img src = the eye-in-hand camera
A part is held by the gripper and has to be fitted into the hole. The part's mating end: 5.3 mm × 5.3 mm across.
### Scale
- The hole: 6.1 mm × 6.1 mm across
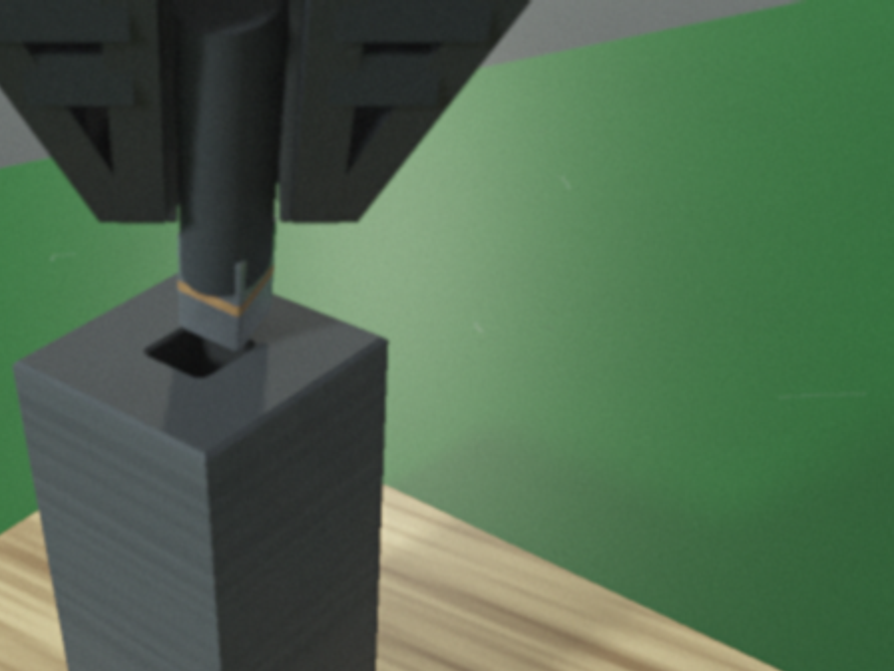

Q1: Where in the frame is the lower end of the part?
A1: (225, 317)
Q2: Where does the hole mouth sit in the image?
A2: (199, 348)
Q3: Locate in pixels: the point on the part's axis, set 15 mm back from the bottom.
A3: (228, 163)
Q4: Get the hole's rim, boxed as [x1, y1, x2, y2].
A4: [142, 319, 256, 378]
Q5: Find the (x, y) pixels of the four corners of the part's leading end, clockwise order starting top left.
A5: (213, 281), (273, 308), (238, 354), (177, 326)
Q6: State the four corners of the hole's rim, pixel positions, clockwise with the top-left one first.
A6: (142, 351), (198, 319), (256, 344), (201, 378)
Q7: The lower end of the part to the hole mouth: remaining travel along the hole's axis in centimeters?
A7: 0.12 cm
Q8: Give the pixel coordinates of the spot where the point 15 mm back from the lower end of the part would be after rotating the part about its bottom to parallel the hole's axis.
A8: (214, 122)
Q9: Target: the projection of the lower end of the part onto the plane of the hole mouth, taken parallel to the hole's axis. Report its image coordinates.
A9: (226, 331)
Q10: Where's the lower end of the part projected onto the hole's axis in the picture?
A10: (198, 333)
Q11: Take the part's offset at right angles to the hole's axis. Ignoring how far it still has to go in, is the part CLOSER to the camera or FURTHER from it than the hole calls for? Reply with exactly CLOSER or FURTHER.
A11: FURTHER
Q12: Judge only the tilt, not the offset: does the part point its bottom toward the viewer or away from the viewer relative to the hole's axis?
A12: away
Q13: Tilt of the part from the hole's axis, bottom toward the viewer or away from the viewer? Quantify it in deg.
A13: 19 degrees away
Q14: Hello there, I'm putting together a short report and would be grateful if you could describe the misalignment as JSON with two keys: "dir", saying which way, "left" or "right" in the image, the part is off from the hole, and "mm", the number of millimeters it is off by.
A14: {"dir": "right", "mm": 2.1}
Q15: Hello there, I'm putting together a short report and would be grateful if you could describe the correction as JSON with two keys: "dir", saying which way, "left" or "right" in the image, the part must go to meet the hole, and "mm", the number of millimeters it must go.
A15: {"dir": "left", "mm": 2.1}
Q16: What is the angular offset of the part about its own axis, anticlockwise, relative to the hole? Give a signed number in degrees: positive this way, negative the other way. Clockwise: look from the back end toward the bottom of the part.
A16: 12
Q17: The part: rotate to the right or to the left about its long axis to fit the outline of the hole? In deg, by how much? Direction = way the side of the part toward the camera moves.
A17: 12 degrees left
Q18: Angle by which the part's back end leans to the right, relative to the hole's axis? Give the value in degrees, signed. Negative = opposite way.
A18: 3
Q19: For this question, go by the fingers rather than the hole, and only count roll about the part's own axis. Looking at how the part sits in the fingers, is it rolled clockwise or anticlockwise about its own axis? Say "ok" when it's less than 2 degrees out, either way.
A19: clockwise
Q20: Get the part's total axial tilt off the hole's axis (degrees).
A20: 19
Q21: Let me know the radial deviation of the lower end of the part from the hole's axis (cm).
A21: 0.30
